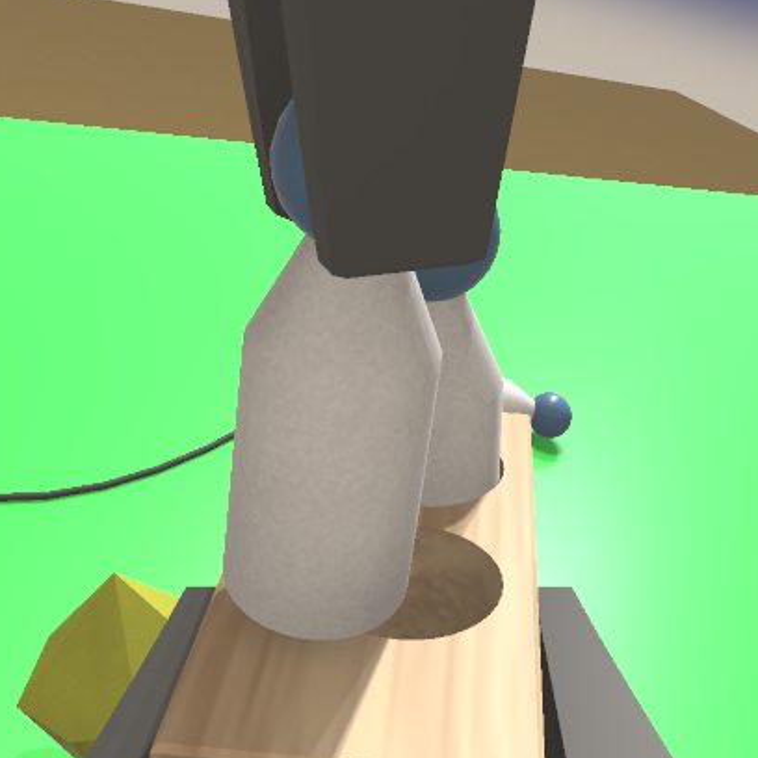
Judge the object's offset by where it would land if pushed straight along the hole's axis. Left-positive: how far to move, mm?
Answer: -10.6 mm
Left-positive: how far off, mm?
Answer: 10.6 mm
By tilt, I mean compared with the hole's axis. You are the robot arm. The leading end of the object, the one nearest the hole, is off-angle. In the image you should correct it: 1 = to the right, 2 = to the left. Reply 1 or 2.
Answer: 1
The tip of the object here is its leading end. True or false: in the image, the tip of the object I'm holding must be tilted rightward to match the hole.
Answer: True
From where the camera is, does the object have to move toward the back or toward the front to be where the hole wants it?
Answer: back
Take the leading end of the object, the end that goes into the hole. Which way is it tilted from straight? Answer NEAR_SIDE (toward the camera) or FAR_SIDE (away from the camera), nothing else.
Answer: FAR_SIDE
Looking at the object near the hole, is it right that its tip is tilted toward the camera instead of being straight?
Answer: No
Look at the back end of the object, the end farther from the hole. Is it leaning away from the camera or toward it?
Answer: Toward it
